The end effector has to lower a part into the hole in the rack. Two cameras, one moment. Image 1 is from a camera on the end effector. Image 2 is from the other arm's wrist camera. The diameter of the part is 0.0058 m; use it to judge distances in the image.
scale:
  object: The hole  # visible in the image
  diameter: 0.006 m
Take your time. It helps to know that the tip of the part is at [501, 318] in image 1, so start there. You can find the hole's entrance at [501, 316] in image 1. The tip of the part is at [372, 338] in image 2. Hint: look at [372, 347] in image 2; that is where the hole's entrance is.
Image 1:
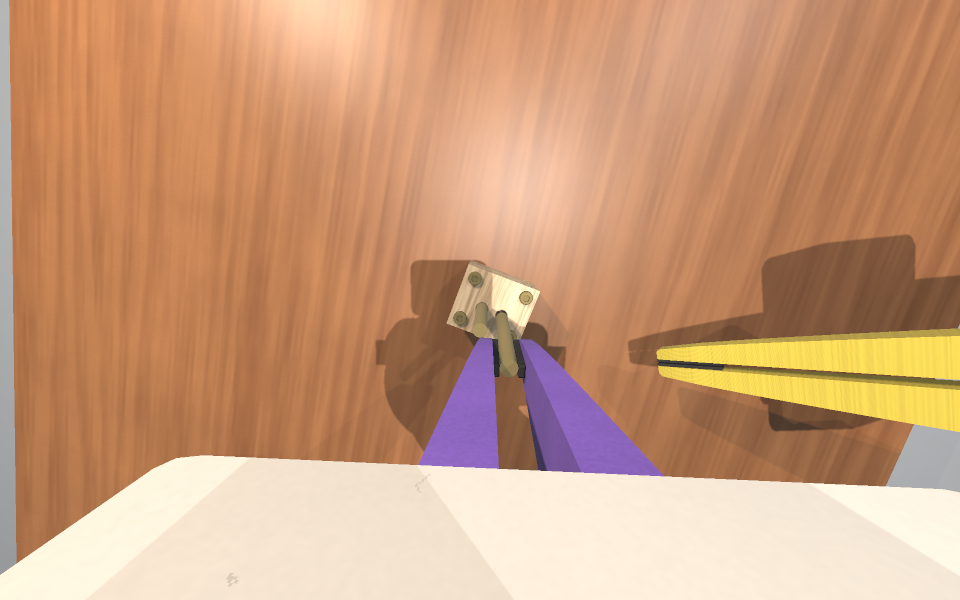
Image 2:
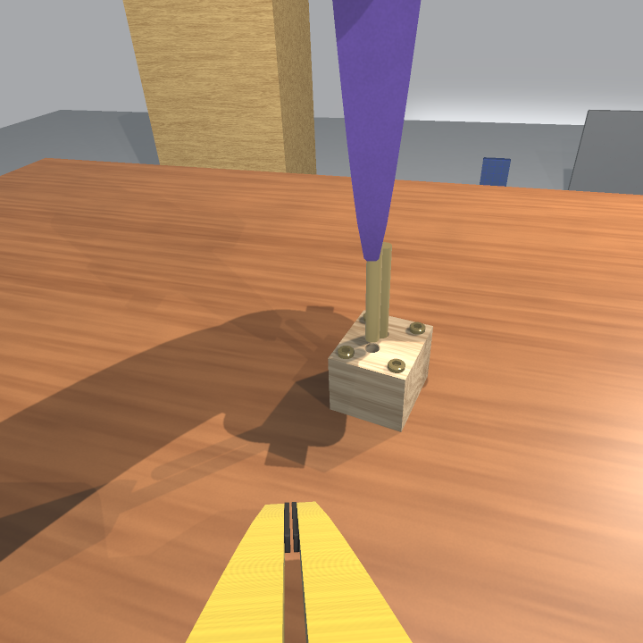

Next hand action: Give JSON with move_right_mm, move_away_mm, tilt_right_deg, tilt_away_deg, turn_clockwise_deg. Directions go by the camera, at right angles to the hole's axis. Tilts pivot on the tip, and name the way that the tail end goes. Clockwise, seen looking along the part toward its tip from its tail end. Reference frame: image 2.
{"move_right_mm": 0.0, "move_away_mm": 0.0, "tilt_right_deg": 0, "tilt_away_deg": 0, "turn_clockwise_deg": 0}
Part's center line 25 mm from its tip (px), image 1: [503, 331]
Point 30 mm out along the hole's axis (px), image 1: [504, 331]
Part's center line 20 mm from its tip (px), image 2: [373, 296]
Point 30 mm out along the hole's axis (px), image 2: [373, 285]
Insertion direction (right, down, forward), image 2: [0.04, 0.82, 0.57]
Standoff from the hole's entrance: 4.9 mm
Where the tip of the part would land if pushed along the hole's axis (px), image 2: [372, 347]
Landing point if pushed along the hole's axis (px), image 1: [501, 316]
